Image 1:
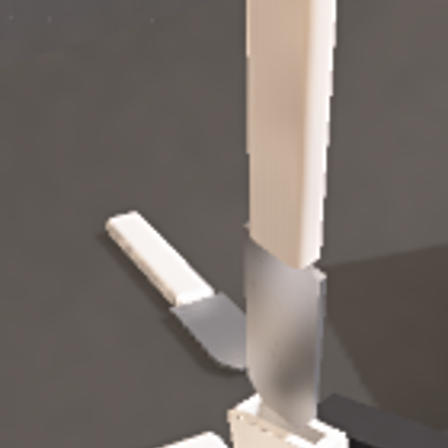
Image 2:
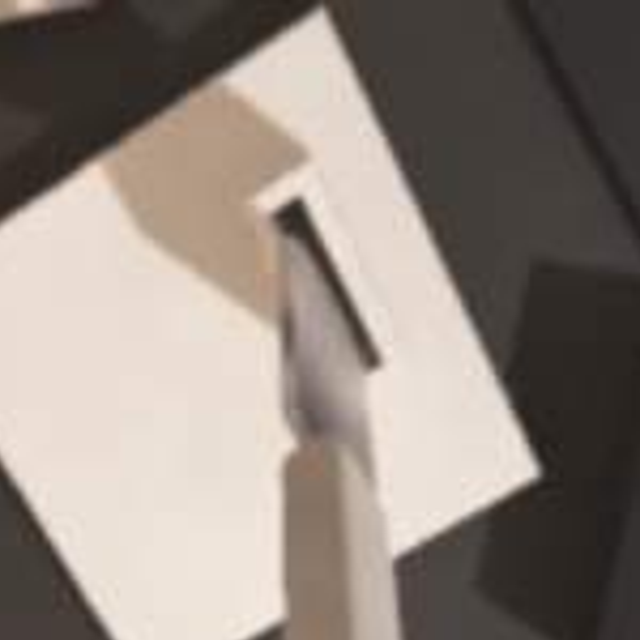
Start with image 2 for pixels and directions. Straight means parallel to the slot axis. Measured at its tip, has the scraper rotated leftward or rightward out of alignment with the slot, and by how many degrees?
Leftward, 2°

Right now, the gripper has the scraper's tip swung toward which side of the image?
Left

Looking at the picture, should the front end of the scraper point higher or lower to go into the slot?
lower

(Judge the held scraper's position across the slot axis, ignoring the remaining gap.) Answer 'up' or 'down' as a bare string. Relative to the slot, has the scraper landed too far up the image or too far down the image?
up

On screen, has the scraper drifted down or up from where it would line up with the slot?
Up
